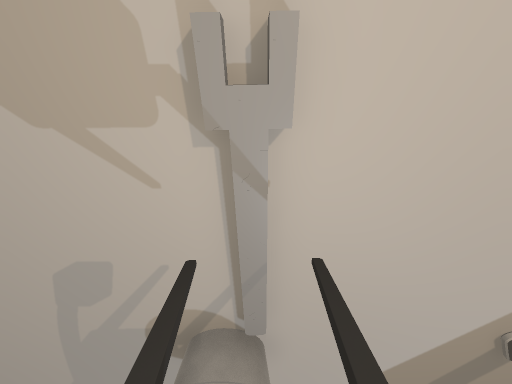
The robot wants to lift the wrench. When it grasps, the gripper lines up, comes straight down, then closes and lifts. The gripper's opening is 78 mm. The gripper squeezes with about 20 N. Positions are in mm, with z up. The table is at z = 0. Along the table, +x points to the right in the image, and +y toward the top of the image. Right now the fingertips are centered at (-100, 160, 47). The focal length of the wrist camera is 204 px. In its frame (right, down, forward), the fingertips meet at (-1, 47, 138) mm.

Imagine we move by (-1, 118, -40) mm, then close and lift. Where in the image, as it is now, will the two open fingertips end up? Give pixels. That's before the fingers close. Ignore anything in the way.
(182, 59) and (319, 58)

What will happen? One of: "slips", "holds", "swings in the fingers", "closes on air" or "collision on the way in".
swings in the fingers

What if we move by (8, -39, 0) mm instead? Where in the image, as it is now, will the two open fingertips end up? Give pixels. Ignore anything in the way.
(214, 298) and (315, 296)

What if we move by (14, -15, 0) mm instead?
(219, 276) and (328, 274)

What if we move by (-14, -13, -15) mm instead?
(184, 259) and (286, 257)

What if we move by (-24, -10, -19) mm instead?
(173, 252) and (273, 250)

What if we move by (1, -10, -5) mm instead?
(201, 266) and (310, 264)

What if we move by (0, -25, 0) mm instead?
(201, 286) and (307, 284)
